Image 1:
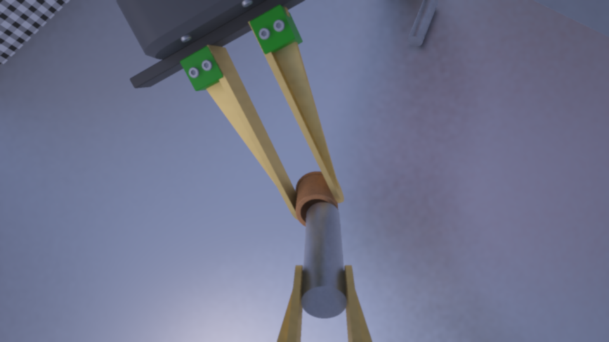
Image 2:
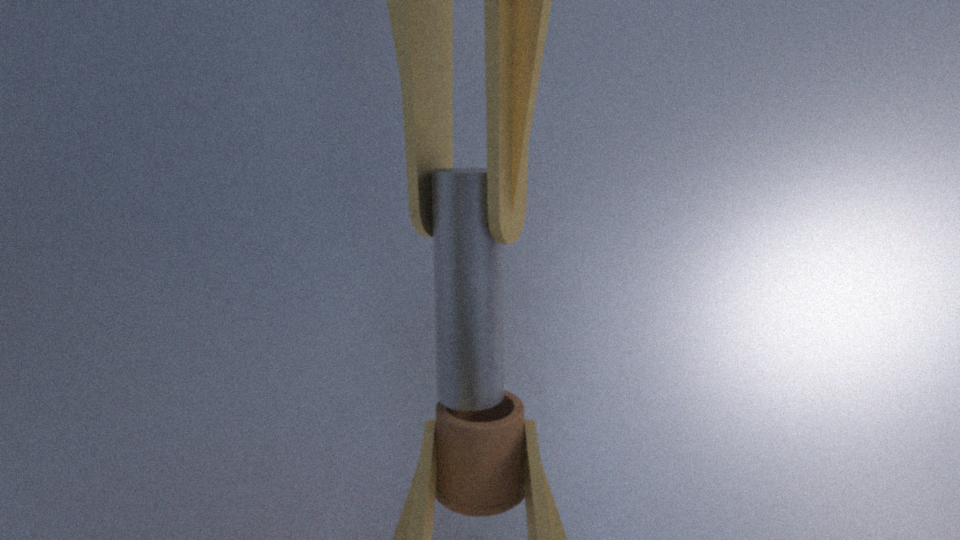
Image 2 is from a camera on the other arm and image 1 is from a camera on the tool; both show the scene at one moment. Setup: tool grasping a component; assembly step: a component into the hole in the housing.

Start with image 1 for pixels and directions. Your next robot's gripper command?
Shift the component 0.33 cm to the left and 0.08 cm toward the viewer. Then push it straight in.
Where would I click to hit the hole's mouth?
[316, 212]
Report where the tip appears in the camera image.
[323, 216]
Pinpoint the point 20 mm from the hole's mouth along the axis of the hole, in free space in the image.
[316, 235]
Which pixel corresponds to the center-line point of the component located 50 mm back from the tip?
[323, 285]
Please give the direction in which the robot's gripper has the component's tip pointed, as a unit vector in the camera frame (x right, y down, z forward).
[0.04, -0.47, 0.88]
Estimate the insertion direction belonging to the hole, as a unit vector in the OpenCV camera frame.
[0.04, -0.47, 0.88]
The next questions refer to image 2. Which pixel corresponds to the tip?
[470, 394]
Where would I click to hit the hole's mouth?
[479, 405]
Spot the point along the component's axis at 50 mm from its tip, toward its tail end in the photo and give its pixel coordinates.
[469, 208]
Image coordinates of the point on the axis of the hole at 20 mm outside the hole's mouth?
[479, 333]
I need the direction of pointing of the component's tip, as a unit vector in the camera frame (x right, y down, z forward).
[0.00, 0.97, 0.24]
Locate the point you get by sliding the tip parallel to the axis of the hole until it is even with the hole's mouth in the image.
[470, 401]
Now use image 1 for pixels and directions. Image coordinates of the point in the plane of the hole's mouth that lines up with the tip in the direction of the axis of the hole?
[323, 214]
